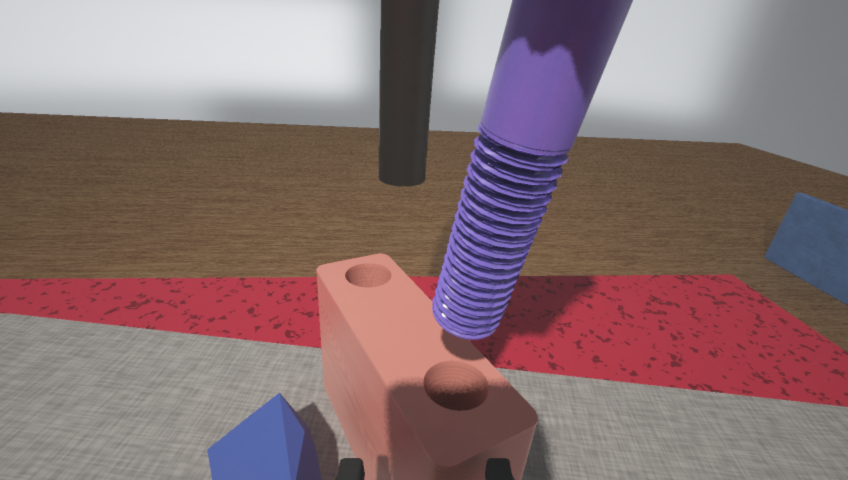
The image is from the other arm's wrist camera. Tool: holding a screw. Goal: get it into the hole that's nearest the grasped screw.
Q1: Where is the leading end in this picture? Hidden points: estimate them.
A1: [464, 314]
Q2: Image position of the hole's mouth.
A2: [456, 383]
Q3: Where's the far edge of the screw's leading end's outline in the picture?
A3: [468, 293]
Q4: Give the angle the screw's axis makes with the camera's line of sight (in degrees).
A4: 46.2
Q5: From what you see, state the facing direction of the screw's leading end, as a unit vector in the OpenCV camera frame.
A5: [-0.17, 0.79, 0.59]
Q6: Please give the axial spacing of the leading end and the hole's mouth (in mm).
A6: 27
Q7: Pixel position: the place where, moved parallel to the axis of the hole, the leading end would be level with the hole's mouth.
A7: [455, 384]
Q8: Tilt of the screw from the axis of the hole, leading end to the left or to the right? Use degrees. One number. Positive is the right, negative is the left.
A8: -7.9
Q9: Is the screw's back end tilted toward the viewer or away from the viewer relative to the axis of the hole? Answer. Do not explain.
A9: Toward
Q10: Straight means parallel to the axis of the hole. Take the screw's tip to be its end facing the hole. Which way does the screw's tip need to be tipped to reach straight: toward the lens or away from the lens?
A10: Toward the lens, by 8.4°.
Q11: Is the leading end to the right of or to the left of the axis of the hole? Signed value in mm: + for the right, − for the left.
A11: 0
